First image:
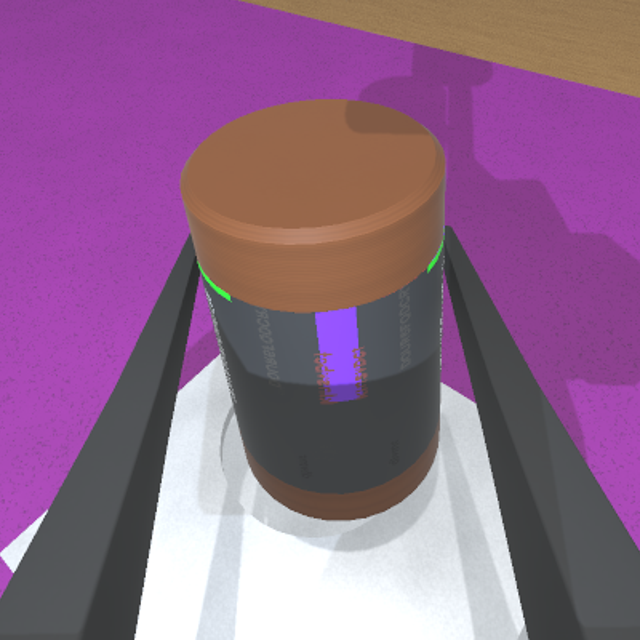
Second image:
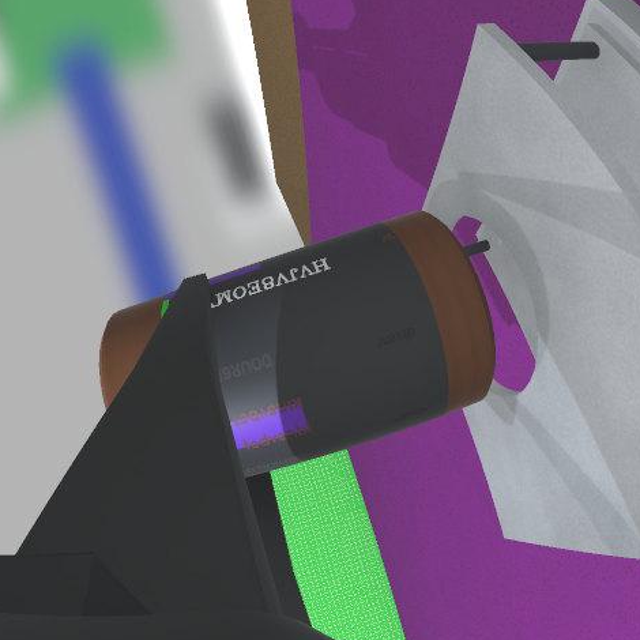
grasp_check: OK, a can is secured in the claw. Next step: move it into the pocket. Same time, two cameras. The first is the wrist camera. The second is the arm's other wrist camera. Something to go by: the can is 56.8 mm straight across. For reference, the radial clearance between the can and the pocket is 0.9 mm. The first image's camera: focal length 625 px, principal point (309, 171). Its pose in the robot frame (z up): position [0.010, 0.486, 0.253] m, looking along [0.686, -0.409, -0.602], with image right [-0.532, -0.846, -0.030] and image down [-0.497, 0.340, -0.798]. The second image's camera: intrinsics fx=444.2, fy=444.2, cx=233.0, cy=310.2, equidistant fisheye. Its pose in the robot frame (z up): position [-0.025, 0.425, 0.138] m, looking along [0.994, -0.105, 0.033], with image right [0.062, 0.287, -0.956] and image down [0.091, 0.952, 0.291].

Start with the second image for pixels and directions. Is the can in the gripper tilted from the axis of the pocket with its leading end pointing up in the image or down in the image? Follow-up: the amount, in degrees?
up, 0.3 degrees
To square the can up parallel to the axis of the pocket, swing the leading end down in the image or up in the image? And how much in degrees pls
down, 0.3 degrees
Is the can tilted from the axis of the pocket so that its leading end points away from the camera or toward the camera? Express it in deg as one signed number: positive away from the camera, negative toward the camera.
-6.2
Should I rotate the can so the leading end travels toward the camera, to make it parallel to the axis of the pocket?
no
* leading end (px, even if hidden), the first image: (340, 427)
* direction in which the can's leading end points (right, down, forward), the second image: [0.94, -0.31, -0.14]
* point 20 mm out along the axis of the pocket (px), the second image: (425, 327)
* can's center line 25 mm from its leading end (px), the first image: (334, 369)
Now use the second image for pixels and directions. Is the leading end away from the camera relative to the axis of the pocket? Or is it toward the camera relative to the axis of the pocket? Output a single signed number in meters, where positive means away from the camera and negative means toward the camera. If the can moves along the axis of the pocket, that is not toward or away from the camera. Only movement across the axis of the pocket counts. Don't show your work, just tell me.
-0.0086
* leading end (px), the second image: (451, 305)
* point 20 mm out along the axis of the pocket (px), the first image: (312, 400)
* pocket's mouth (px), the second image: (480, 308)
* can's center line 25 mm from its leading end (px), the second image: (371, 332)
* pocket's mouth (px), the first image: (314, 437)
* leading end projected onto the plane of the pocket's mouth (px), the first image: (340, 452)
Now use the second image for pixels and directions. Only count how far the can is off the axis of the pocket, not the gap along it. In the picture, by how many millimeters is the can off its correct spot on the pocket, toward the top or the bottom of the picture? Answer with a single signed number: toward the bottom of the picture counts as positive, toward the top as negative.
-3.8 mm
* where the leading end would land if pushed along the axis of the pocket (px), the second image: (488, 291)
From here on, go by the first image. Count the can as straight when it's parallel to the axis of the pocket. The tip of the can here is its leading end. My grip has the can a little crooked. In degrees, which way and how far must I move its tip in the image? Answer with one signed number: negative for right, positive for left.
3.8°
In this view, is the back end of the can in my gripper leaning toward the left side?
Yes
